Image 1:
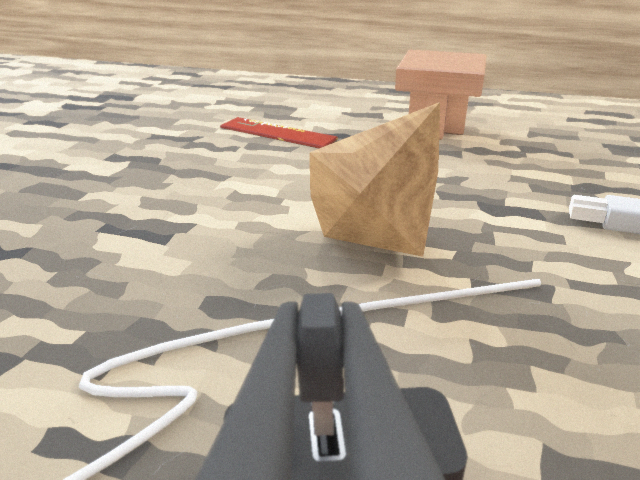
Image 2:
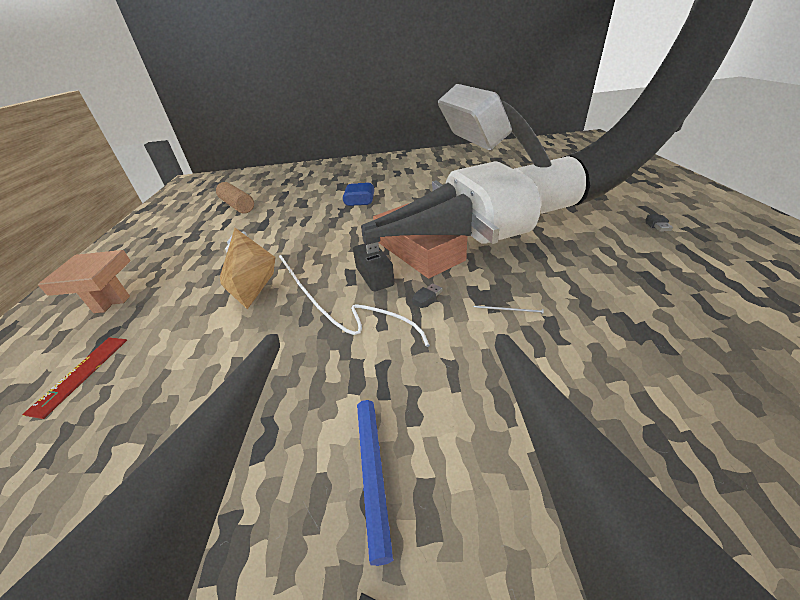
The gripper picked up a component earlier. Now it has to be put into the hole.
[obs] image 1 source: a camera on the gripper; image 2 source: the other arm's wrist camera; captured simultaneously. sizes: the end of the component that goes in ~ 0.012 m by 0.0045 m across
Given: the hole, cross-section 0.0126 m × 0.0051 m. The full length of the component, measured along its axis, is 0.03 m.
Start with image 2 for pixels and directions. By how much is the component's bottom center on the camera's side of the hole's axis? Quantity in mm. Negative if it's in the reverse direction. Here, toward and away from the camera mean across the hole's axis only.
+1
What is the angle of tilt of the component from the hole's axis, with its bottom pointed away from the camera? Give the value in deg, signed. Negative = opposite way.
+2
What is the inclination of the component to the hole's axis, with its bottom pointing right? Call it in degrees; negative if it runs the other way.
-1
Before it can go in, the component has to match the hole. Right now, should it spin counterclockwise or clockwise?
counterclockwise
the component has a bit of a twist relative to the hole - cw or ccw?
cw
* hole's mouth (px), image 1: (326, 434)
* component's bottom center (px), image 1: (323, 414)
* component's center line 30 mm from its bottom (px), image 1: (318, 310)
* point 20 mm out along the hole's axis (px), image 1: (327, 371)
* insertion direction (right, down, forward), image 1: [0.00, 0.86, 0.51]
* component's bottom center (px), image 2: (373, 251)
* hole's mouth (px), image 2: (373, 257)
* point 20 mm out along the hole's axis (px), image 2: (370, 240)
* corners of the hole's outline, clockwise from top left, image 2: (366, 258), (377, 254), (379, 257), (368, 260)
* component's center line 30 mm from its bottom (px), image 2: (369, 224)
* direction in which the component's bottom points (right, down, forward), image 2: [0.08, 0.76, 0.65]
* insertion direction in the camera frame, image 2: [0.09, 0.78, 0.62]
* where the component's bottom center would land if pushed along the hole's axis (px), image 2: (373, 257)
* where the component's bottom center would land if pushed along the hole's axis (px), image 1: (323, 436)
